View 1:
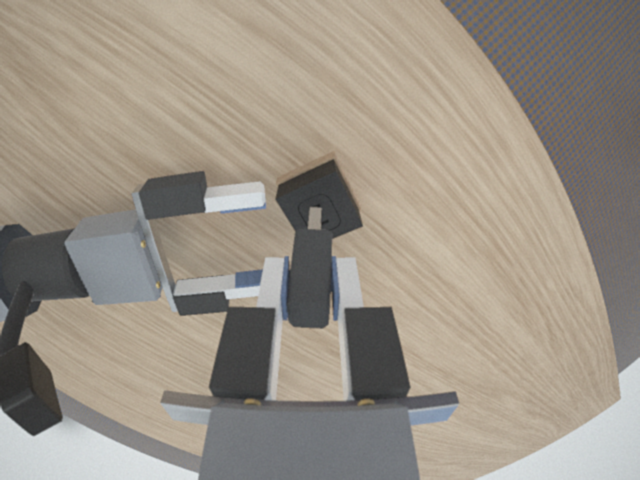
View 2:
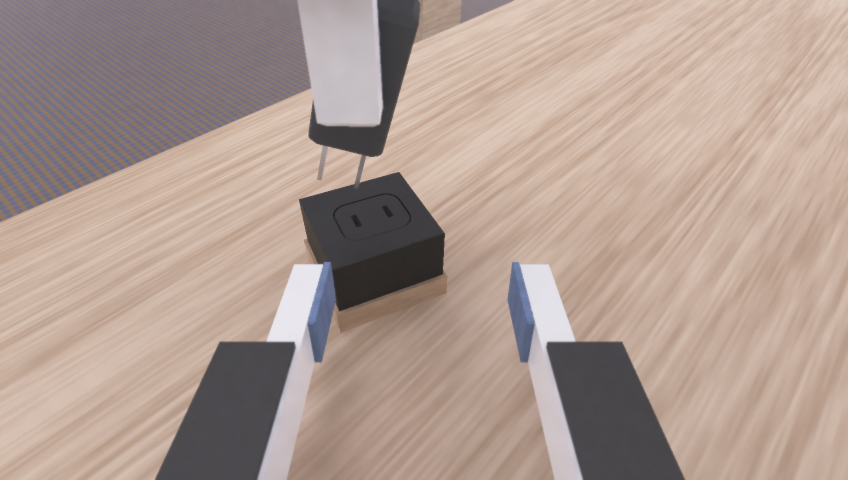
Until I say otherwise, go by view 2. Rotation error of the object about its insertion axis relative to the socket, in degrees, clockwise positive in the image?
+27

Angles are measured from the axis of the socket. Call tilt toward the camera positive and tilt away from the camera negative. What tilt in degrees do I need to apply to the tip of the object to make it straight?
+7°

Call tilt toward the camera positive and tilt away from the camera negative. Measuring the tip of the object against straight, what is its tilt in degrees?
-7°

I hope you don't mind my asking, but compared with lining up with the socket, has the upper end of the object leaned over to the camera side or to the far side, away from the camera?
Camera side

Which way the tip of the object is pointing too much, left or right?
It points too much to the left.

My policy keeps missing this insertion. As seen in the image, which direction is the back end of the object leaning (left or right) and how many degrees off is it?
Right, 15 degrees

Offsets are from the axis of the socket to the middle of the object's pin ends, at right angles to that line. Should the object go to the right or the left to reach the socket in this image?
The right
